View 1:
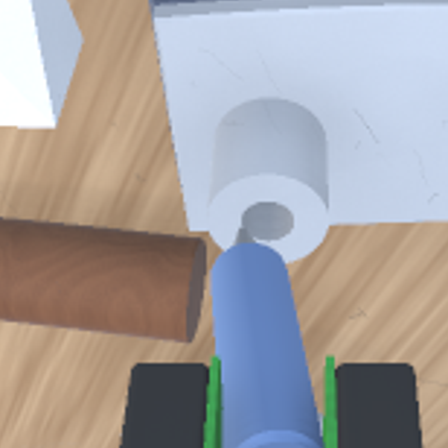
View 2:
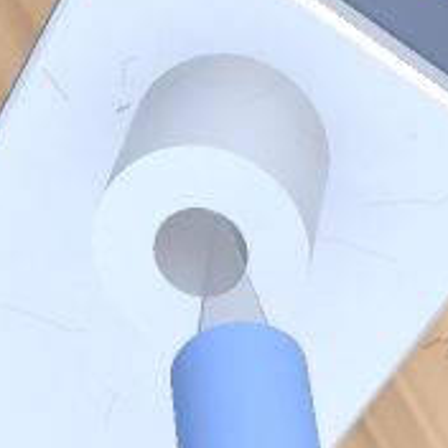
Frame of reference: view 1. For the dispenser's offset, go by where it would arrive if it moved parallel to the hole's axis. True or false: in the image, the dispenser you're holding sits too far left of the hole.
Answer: True
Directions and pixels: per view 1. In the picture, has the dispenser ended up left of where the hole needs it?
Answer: Yes
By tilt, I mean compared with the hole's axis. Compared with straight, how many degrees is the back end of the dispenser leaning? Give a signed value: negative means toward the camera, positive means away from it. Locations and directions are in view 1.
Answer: -19°
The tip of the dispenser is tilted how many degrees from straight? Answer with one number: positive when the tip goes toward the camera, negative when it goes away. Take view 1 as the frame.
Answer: -19°
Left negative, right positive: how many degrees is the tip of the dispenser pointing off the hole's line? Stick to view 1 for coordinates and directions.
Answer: -5°
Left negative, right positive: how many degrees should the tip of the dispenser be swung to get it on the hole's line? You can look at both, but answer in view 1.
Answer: 5°
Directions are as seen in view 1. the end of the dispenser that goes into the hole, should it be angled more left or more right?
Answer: right
